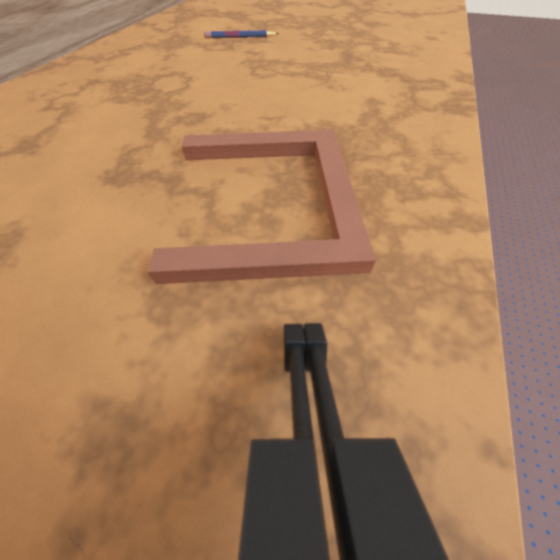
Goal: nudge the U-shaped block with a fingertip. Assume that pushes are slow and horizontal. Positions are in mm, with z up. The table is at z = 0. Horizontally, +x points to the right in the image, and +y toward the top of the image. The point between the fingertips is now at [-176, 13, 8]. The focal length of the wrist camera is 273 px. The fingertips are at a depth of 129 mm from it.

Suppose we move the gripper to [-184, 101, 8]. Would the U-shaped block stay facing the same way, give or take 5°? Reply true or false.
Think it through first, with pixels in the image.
The push goes from [302, 337] to [284, 210].
In the image, it goes mostly up.
The center of mass is at [284, 191].
The push's line passes through the center of mass.
Pushing up, through the center of mass, slides it with almost no turn.
Answer: true

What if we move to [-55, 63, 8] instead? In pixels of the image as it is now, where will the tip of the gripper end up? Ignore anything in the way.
[509, 254]

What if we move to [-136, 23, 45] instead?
[413, 274]
